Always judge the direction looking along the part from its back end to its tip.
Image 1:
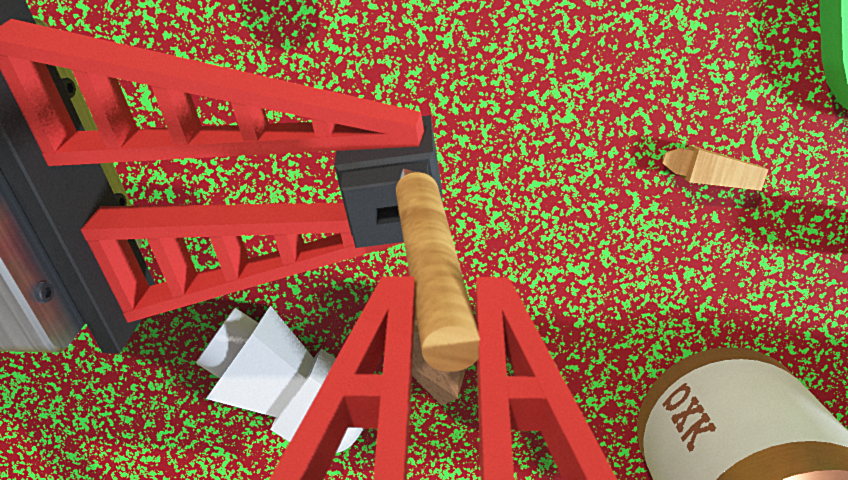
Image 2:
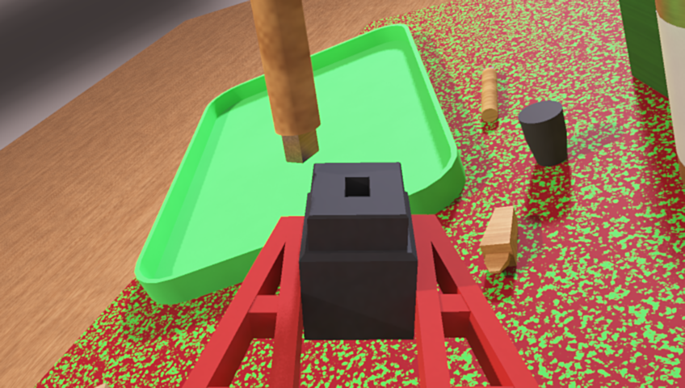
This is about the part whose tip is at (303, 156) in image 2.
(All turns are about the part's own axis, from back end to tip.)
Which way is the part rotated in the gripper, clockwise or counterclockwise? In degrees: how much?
Clockwise, 18°
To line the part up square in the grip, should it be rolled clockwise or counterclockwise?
Counterclockwise
